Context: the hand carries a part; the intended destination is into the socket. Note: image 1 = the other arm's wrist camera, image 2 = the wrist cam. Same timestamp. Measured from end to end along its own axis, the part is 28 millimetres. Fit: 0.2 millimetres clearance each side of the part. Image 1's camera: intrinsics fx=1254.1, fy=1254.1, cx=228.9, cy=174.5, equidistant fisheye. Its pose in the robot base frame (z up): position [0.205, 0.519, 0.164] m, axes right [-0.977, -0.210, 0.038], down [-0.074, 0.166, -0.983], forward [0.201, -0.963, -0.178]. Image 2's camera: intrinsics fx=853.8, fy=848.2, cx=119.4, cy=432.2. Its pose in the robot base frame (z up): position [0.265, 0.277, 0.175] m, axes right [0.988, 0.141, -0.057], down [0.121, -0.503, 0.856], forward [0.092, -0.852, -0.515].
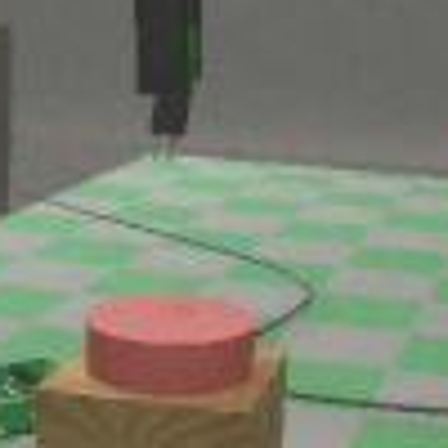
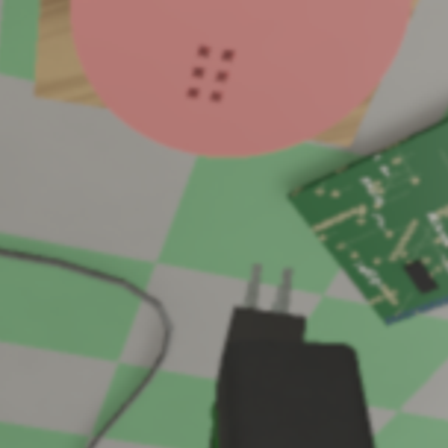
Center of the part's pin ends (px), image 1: x=163, y=160
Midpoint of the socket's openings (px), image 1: x=184, y=309
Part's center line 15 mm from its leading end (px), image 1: x=172, y=104
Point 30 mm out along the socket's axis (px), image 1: x=188, y=202
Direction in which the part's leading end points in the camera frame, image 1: [-0.15, 0.99, 0.08]
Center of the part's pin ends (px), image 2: x=267, y=285
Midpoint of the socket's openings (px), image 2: x=209, y=74
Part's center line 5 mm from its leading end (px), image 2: x=263, y=321
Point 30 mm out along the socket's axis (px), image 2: x=209, y=225
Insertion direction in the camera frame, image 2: [0.06, -0.86, 0.51]
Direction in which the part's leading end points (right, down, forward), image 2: [0.16, -0.90, 0.41]
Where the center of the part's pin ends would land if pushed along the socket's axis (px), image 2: x=257, y=66
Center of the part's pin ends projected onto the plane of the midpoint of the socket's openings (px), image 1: x=159, y=310
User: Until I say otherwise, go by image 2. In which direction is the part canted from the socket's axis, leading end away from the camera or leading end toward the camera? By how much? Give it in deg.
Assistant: Toward, 5.3 degrees
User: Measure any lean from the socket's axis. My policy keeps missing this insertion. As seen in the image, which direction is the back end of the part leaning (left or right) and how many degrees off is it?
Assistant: Left, 6.7 degrees
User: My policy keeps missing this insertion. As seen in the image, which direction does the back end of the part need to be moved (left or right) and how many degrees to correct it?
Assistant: Right, 6.7 degrees
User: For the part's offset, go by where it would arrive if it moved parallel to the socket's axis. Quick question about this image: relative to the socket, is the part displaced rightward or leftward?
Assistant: It's displaced rightward.
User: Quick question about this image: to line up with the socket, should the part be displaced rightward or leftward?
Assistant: It should be displaced leftward.
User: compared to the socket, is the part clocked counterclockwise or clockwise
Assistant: counterclockwise
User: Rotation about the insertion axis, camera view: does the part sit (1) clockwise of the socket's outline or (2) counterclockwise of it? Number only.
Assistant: 2
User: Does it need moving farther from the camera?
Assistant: Yes.
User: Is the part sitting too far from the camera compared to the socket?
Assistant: No
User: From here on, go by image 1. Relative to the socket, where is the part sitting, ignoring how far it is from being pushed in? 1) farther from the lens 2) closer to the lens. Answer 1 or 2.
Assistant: 2
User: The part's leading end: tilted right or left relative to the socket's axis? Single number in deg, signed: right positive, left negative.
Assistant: -6.6
